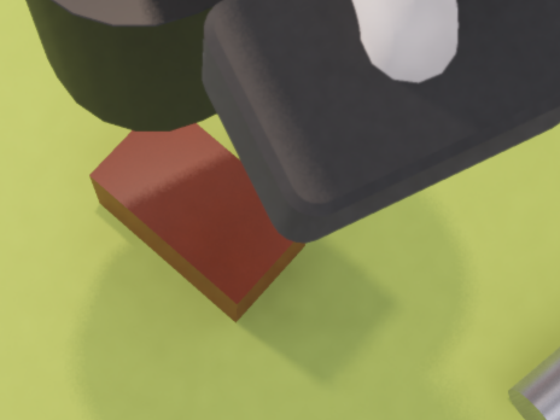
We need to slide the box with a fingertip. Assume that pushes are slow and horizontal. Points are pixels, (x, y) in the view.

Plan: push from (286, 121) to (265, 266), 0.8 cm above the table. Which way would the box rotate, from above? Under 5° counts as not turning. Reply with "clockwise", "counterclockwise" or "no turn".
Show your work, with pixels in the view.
In the view, it goes mostly down.
The center of mass is at (201, 212). Projected to the push's height, it's at (201, 219).
The push's line passes right of the center of mass.
Pushing down, right of the center of mass, turns it clockwise.
Answer: clockwise
